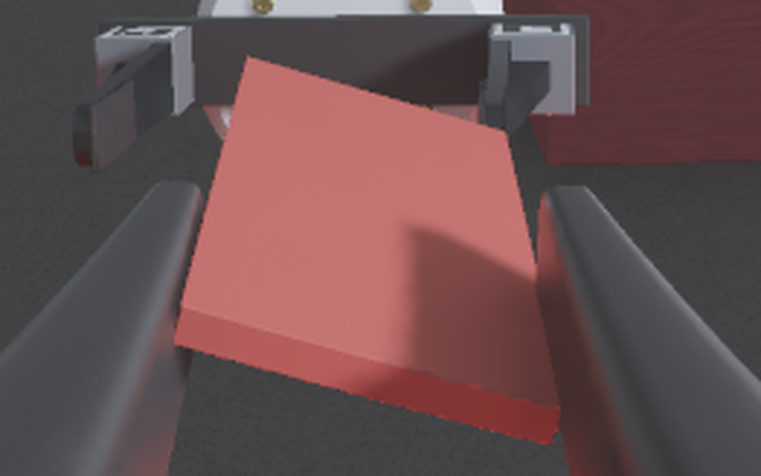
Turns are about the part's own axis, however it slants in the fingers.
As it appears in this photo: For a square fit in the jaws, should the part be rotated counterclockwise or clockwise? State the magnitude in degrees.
counterclockwise, 17 deg
